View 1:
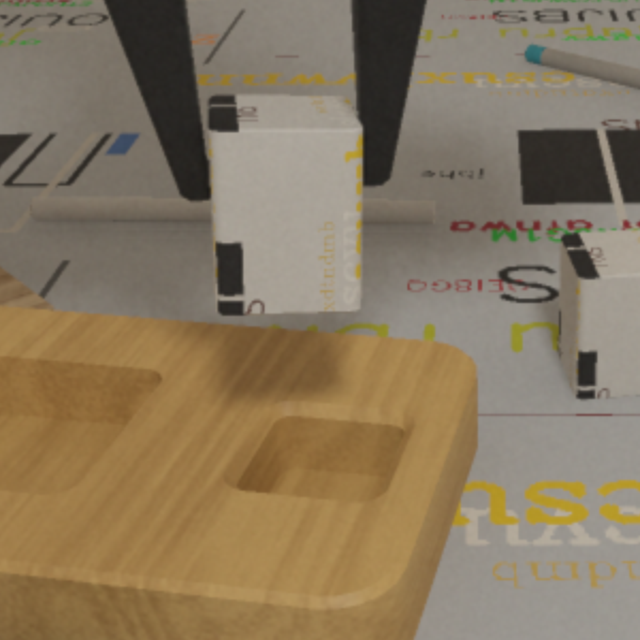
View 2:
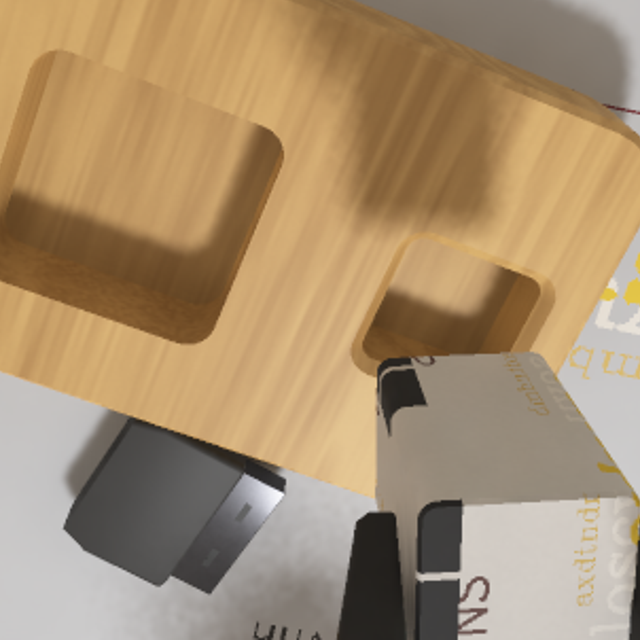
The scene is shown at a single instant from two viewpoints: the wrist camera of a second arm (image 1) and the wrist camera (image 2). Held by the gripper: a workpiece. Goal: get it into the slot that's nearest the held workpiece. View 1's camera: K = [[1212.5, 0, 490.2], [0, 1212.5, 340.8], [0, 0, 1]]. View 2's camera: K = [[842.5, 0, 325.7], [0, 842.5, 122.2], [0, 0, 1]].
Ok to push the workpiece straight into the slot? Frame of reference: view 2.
Not yet. Swing the workpiece's tail end 6° to the left and 3° away from the viewer, pivoting on its leading end. Twist it 22° clockwise, as seen from its tail end. Move the workpiece 2.8 mm to the right and 2.8 mm away from the viewer. Then push it straight in.
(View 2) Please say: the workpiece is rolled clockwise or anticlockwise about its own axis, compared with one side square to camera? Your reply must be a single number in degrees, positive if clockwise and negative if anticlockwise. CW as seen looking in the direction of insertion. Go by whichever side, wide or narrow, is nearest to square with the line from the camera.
22
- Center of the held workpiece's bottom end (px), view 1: [285, 288]
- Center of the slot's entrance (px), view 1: [322, 448]
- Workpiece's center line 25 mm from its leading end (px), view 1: [283, 134]
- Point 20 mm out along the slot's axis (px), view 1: [313, 345]
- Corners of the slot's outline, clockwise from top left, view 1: [278, 405], [407, 416], [372, 496], [230, 482]
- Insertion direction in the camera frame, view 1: [0.01, 0.87, 0.49]
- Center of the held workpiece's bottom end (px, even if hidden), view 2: [459, 430]
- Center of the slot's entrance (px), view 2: [452, 325]
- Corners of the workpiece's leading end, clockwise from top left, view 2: [379, 359], [542, 352], [533, 497], [378, 505]
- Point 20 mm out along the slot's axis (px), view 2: [472, 398]
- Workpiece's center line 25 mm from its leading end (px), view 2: [516, 570]
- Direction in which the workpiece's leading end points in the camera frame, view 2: [-0.08, -0.21, 0.97]
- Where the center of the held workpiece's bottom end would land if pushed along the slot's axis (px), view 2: [431, 314]
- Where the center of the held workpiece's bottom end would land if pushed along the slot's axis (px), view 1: [301, 444]
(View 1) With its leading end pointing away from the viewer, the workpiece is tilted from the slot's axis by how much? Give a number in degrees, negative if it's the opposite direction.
-5
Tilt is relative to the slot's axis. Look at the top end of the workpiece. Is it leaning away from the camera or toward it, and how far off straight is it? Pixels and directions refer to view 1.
Away from the camera, 5 degrees
